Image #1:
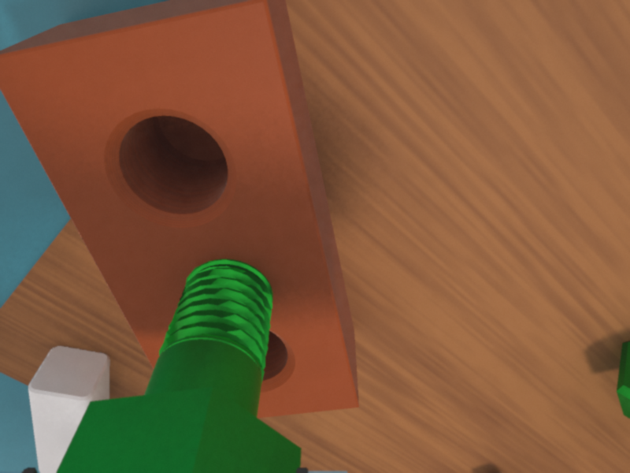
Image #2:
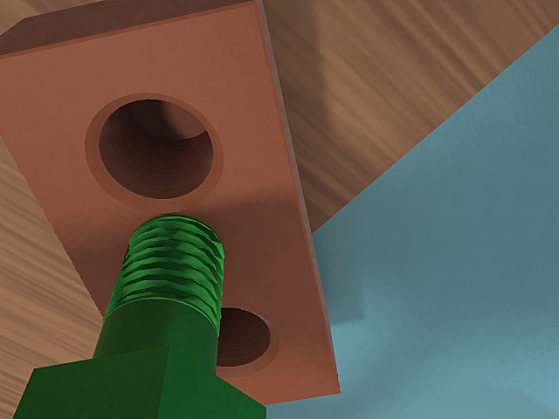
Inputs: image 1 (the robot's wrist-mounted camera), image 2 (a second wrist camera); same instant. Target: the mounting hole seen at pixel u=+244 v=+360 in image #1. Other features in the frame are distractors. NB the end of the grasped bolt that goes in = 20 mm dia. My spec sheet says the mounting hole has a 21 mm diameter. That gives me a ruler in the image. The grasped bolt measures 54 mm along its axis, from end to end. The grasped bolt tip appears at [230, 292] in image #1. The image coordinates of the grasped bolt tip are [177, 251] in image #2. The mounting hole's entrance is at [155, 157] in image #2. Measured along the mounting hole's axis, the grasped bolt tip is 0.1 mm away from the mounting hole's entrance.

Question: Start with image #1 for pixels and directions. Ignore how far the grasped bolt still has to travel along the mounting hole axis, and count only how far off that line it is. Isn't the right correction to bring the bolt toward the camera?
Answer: No
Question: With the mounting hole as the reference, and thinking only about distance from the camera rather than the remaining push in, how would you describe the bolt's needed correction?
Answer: Further from the camera
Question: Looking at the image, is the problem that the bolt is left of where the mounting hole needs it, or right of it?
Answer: It's left of it.
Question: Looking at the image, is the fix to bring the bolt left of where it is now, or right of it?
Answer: The fix is to bring it right.
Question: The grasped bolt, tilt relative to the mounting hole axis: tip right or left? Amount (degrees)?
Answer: 0°
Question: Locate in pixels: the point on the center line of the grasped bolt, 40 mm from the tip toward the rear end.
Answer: [187, 459]
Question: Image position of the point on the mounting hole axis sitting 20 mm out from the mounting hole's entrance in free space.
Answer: [231, 432]
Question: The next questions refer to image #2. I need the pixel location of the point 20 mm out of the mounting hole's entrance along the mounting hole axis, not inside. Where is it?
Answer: [134, 221]
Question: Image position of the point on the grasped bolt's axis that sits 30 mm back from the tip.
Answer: [154, 370]
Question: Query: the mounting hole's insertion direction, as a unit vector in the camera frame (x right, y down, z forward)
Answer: [-0.05, -0.56, 0.83]
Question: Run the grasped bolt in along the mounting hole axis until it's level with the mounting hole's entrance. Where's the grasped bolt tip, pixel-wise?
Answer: [177, 250]
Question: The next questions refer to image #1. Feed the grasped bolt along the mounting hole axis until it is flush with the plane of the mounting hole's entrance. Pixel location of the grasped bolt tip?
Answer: [230, 291]
